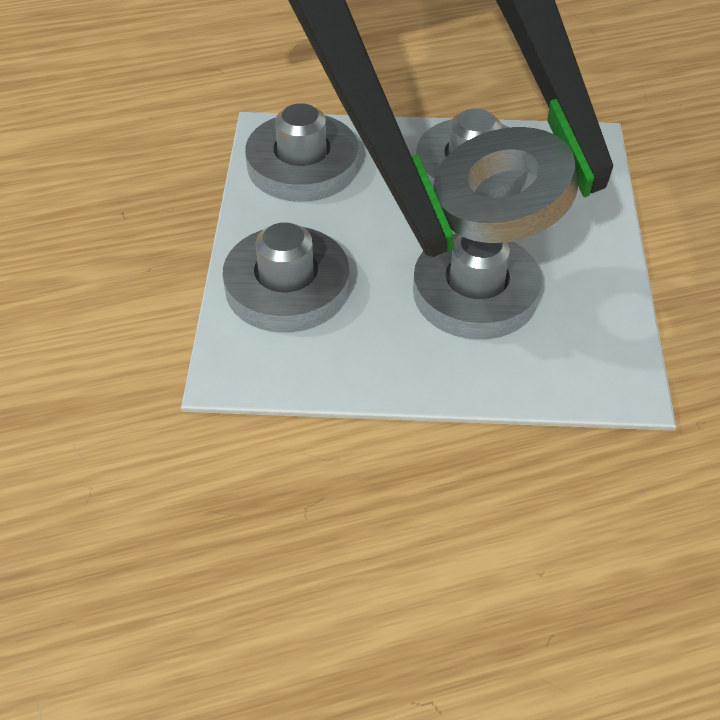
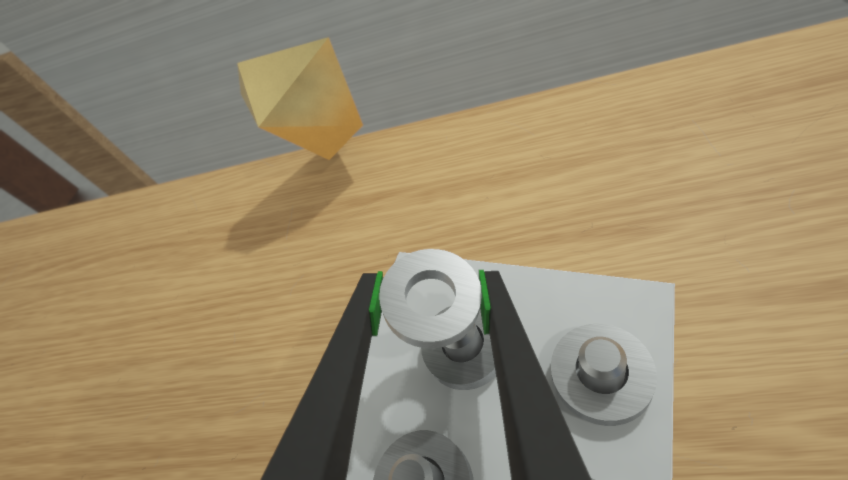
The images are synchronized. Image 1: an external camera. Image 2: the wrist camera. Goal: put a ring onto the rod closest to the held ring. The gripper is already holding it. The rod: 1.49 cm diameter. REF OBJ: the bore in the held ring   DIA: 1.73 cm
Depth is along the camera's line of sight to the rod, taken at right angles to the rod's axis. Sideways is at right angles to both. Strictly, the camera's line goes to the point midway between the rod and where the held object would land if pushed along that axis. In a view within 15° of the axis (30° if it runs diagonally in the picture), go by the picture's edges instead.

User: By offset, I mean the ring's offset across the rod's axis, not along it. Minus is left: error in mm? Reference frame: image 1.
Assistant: 4.8 mm

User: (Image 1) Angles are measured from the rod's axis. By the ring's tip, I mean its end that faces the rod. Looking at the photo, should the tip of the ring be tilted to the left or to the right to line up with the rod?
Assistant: To the left.
